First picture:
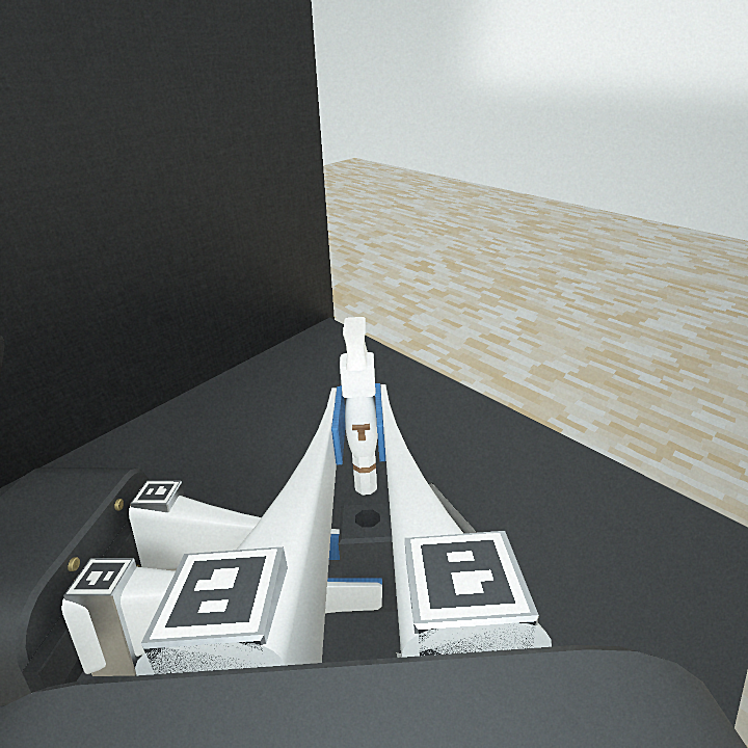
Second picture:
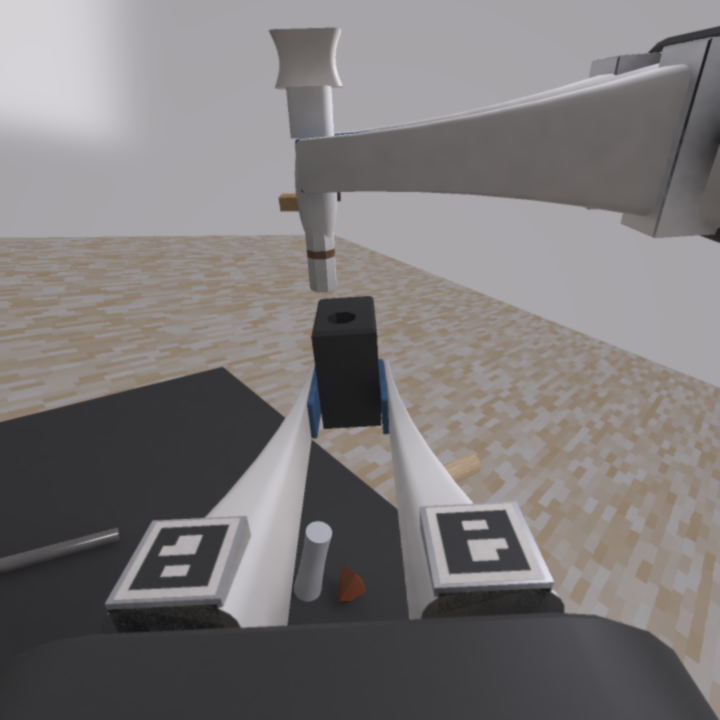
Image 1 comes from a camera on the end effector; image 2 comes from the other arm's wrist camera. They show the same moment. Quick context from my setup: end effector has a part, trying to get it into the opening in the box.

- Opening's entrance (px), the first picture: [367, 518]
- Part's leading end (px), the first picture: [366, 488]
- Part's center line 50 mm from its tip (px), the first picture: [358, 381]
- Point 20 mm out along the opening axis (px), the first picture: [364, 479]
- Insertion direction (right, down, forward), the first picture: [0.05, 0.91, 0.41]
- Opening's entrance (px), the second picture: [341, 317]
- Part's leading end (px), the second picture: [323, 288]
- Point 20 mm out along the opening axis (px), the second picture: [336, 263]
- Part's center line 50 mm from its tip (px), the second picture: [311, 124]
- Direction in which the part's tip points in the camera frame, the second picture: [0.02, 0.87, 0.49]
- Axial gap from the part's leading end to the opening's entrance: 1.1 cm
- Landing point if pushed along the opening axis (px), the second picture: [326, 318]
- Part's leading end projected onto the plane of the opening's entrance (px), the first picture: [367, 509]
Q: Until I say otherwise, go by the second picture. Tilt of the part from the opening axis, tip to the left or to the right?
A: Left
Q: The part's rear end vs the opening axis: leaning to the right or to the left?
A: Right
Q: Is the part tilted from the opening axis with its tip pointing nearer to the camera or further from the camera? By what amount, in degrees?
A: 0°
